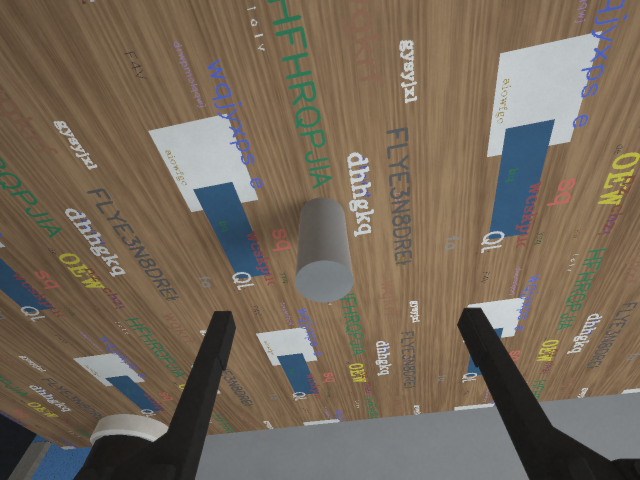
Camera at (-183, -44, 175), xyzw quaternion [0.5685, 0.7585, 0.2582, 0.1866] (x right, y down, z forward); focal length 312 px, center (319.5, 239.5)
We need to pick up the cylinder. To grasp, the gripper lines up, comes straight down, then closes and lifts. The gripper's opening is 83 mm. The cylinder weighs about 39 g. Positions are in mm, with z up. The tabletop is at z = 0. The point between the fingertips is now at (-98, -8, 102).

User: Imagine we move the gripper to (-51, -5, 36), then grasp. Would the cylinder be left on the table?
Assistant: Yes

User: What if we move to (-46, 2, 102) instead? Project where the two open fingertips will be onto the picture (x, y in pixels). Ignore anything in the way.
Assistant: (240, 391) and (417, 388)

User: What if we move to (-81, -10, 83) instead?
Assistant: (233, 307) and (419, 304)

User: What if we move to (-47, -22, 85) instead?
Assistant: (197, 351) and (365, 348)

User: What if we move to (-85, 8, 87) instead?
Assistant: (272, 317) and (462, 314)
